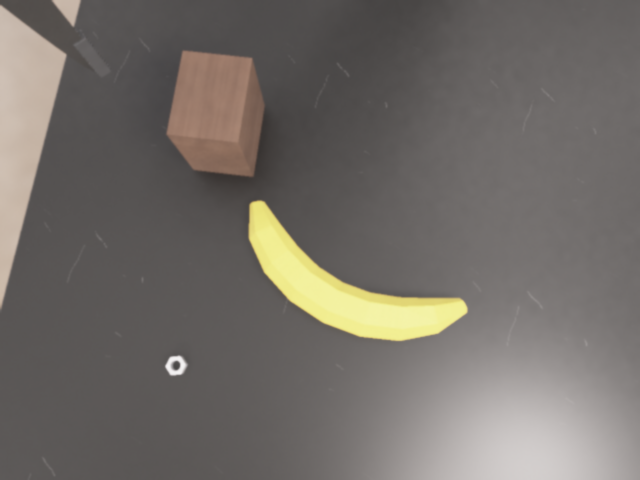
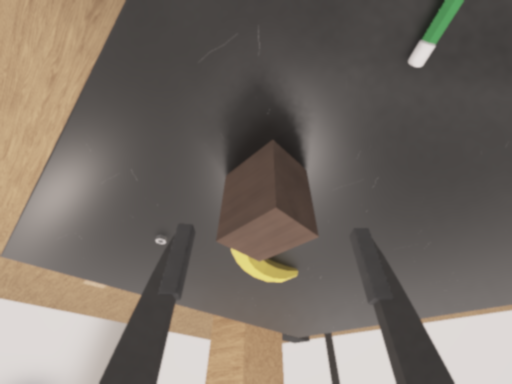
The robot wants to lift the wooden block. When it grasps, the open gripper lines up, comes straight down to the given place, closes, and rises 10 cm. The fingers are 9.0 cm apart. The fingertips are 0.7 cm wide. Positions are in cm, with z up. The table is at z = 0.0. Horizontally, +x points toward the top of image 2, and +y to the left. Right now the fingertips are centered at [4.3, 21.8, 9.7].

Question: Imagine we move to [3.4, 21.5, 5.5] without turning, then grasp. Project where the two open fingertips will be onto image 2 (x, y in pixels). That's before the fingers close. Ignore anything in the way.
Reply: [211, 186] and [336, 188]

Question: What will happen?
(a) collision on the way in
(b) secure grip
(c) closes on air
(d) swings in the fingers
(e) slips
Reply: e

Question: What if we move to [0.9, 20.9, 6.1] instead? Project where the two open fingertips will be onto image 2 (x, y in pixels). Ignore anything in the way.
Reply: [222, 213] and [337, 215]

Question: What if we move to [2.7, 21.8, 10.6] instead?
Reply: [196, 255] and [346, 259]
